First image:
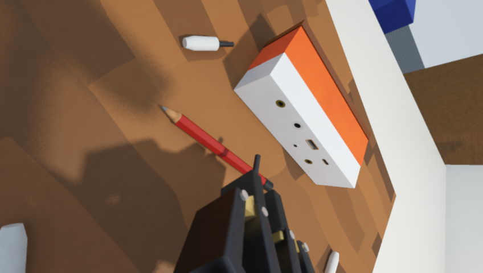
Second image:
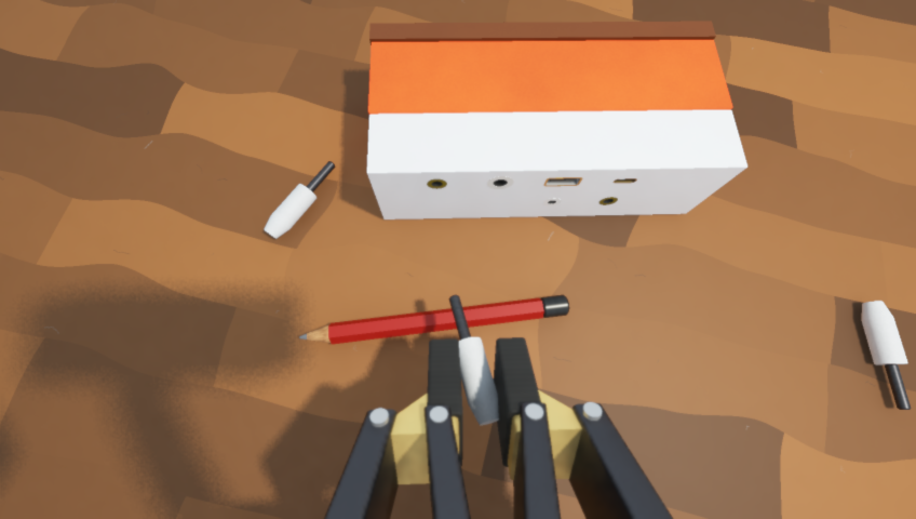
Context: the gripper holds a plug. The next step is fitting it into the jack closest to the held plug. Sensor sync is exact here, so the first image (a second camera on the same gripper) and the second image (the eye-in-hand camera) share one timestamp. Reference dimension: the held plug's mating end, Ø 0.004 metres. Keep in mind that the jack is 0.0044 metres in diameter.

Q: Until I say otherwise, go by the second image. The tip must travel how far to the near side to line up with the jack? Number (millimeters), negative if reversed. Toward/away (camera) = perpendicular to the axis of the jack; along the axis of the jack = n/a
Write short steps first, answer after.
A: The second image: tip at [453, 296], jack at [437, 183]
The first image: tip at [258, 155], jack at [280, 103]
Let g be the gap along the axis, d the offset away from the second image's camera, and s the offset to the right in the second image
s ≈ 5.4 mm
In the second image it looks 40.0 mm out along the axis: 0.88 g + 0.48 d - 0.01 s = 40.0
In the first image it looks 3.7 mm across the axis (right is positive): -0.56 d + 0.83 s = 3.7
Solving: g = 44.8 mm, d = 1.4 mm
Answer: 1.4
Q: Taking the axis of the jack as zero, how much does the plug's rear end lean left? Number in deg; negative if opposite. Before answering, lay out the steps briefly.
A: Tip at [453, 296]
30 mm back along its center line: [476, 377]
If it were straight, that would be at [456, 383]
The difference has a component of 19.9 px right
At about 3.01 px/mm, that's 19.9 / 3.01 = 6.6 mm
Its rear end leans asin(6.6 / 30) = 13° that way, so its tip points left
Answer: -13
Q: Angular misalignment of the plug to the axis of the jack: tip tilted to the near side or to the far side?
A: far side
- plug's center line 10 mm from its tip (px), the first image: [255, 168]
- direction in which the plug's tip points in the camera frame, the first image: [0.18, -0.85, 0.49]
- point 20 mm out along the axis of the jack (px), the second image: [437, 231]
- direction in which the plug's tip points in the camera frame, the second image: [-0.25, -0.84, 0.49]
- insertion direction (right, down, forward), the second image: [-0.03, -0.95, 0.31]
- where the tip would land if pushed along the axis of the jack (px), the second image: [450, 185]
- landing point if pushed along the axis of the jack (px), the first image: [283, 109]
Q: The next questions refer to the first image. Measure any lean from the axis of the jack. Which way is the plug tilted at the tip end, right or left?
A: Left
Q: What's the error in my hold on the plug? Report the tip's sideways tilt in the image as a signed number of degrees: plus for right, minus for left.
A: -18°
